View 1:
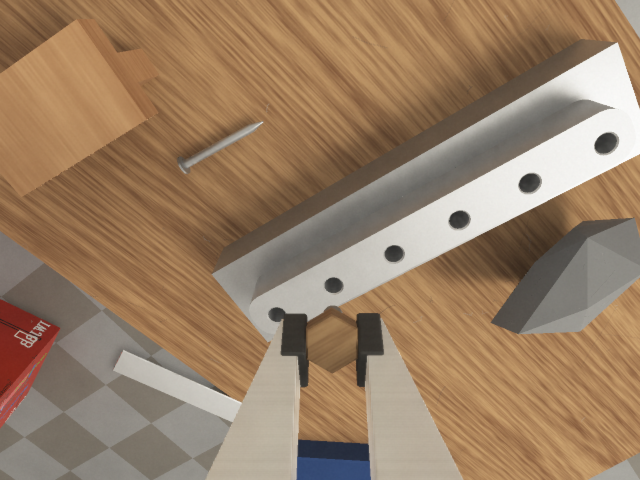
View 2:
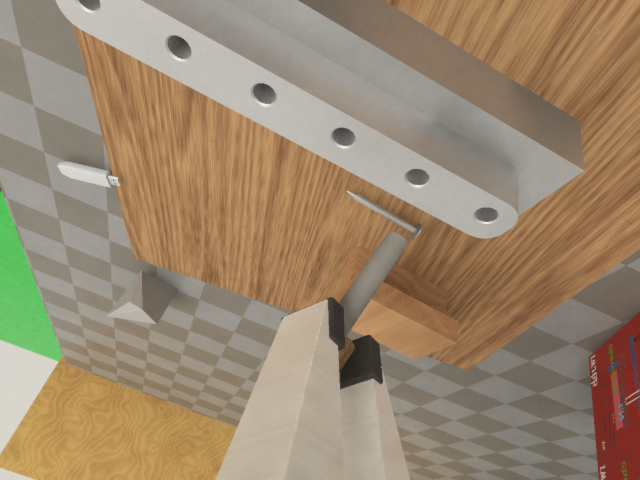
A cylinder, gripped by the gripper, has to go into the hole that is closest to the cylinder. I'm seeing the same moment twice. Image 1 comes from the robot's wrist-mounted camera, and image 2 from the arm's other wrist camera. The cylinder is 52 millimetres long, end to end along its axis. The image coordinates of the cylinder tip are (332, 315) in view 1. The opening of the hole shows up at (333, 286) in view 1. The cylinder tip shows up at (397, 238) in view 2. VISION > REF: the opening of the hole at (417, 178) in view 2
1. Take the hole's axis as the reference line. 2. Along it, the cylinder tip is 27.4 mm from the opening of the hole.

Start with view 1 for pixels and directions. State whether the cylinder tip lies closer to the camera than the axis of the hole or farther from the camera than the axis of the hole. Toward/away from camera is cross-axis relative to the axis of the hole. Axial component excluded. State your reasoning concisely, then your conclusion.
View 1: leading end at (332, 315), hole at (333, 286)
View 2: leading end at (397, 238), hole at (417, 178)
Let g be the gap along the axis, d the offset away from view 1's camera, and s the offset to the right in view 1
s ≈ -0.3 mm
In view 1 it looks 11.4 mm out along the axis: 0.52 g + 0.85 d = 11.4
In view 2 it looks 20.6 mm out along the axis: 0.7 g - 0.39 d - 0.6 s = 20.6
Solving: g = 27.3 mm, d = -3.3 mm
Answer: closer
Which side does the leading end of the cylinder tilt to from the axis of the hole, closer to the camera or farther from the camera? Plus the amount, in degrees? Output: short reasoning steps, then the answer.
If it were straight, the cylinder would be seen about 35° from end-on
It's seen about 9° from end-on
Its tail end leans 35 - 9 = 26° closer to the camera, so its leading end points farther from the camera
Answer: farther, 26°
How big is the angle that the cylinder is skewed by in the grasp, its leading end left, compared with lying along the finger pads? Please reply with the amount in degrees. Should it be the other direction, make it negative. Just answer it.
-1
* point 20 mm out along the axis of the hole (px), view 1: (333, 311)
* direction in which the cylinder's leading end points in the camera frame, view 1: [0.03, 0.00, 1.00]
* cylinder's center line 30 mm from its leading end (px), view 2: (347, 311)
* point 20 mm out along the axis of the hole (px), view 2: (409, 219)
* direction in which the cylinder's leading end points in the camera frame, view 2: [0.57, -0.78, 0.27]
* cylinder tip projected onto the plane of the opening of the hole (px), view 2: (409, 181)
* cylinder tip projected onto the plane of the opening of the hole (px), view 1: (332, 279)
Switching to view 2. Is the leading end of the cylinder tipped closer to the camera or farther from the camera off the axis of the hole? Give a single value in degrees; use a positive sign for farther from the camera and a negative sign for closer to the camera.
-15
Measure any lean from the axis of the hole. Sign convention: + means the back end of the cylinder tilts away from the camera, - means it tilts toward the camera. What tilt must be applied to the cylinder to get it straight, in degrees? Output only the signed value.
-15
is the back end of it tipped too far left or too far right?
left
